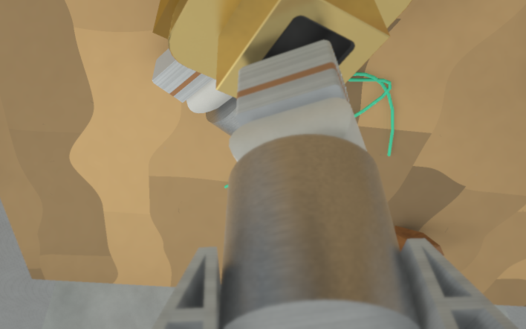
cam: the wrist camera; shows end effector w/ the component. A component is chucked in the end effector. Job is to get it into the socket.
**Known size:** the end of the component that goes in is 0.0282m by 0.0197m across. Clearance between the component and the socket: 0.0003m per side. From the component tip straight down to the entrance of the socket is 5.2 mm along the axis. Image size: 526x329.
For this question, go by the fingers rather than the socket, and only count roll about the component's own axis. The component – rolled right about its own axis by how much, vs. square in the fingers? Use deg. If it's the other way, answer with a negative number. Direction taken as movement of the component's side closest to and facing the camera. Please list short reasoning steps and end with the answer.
Across its leading end, its midline runs from [252, 90] to [335, 63]
Square in the fingers, that would run from [248, 77] to [336, 77]
So it's rolled about 23° left
Final answer: -23
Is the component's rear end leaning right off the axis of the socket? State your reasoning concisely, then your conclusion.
Leading end at [292, 77]
50 mm back along its center line: [305, 214]
If it were straight, that would be at [313, 221]
The difference has a component of 7.0 px left
At about 4.54 px/mm, that's 7.0 / 4.54 = 1.5 mm
Its rear end leans asin(1.5 / 50) = 2° that way, so its leading end points right
Final answer: no
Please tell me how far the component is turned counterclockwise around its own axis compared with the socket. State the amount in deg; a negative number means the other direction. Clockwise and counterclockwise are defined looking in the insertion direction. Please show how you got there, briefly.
Across its leading end, its midline runs from [252, 90] to [335, 63]
Matched to the socket, that would run from [269, 105] to [318, 45]
So it's rolled about 37° clockwise
Final answer: -37
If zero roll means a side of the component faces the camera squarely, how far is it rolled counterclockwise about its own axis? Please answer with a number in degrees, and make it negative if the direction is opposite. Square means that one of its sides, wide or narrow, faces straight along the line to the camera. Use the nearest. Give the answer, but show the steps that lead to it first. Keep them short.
Across its leading end, its midline runs from [252, 90] to [335, 63]
Square to the camera, that would run from [249, 81] to [337, 73]
So it's rolled about 15° counterclockwise
Final answer: 15
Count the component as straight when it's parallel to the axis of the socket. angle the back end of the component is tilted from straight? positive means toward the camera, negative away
+3°
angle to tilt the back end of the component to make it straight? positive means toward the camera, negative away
-3°
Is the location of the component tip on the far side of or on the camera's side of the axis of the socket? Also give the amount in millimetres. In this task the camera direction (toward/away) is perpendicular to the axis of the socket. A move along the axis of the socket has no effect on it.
0.1 mm to the far side
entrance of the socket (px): [298, 65]
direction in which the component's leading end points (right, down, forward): [0.03, -0.65, 0.76]
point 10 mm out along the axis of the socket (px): [302, 86]
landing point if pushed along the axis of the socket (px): [291, 66]
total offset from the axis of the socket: 2.4 mm
